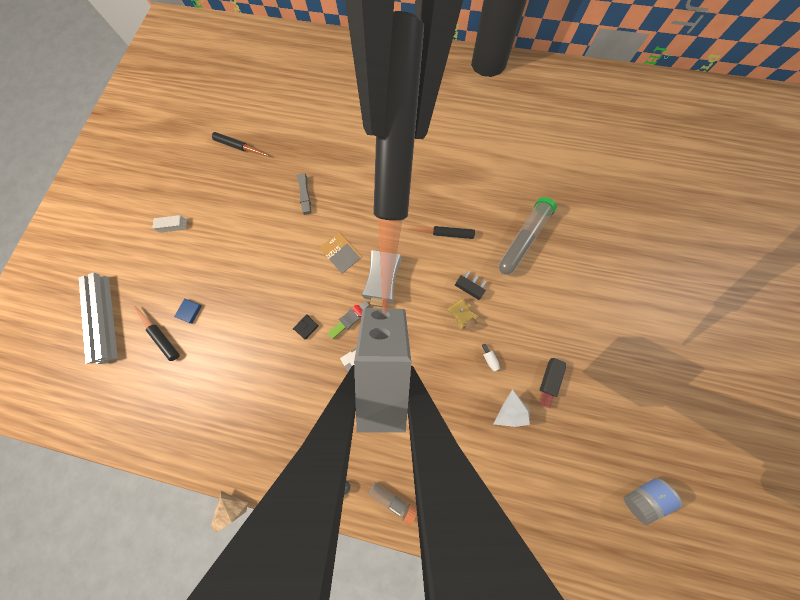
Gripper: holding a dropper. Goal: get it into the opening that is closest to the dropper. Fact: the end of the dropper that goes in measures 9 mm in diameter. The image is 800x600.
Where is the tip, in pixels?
(384,312)
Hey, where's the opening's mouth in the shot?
(379,333)
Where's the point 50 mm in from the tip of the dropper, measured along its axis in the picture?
(392,190)
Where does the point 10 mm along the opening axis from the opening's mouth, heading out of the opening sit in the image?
(380,314)
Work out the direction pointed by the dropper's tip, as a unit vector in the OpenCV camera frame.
[-0.08, 0.89, 0.45]
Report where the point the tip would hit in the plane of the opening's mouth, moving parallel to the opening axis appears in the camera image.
(384,337)
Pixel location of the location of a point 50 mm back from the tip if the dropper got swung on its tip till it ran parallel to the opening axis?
(387,190)
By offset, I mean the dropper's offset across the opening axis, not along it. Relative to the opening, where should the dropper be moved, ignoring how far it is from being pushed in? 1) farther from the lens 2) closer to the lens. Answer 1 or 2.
1
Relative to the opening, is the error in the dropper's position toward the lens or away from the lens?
Toward the lens
